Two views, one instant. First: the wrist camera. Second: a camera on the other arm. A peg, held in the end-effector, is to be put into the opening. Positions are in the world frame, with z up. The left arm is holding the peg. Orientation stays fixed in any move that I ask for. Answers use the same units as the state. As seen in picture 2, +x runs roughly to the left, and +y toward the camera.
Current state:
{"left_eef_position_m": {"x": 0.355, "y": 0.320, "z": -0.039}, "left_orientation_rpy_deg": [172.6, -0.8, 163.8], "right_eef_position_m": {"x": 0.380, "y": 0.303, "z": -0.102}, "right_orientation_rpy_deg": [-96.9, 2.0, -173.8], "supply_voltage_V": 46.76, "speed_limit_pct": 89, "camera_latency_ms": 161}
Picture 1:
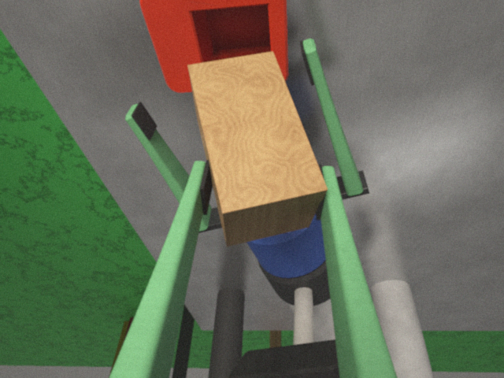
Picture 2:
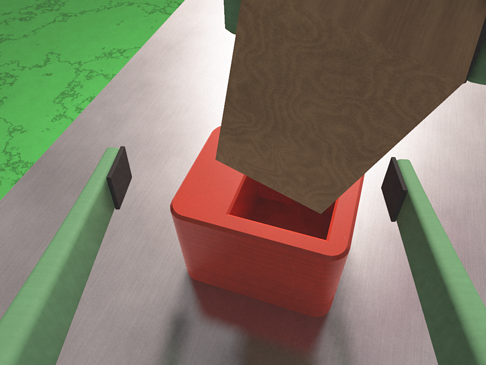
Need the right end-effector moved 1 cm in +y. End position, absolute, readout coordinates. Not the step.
{"x": 0.380, "y": 0.313, "z": -0.102}
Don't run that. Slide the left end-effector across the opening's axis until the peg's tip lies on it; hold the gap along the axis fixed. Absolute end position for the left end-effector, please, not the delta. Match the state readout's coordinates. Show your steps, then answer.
Now at {"x": 0.355, "y": 0.320, "z": -0.039}
Move by {"x": -0.001, "y": -0.006, "z": 0.000}
x: 0.355 - 0.001 = 0.354
y: 0.320 - 0.006 = 0.314
z: -0.039 + 0.000 = -0.039
Final answer: {"x": 0.354, "y": 0.314, "z": -0.039}
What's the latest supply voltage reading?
46.76 V
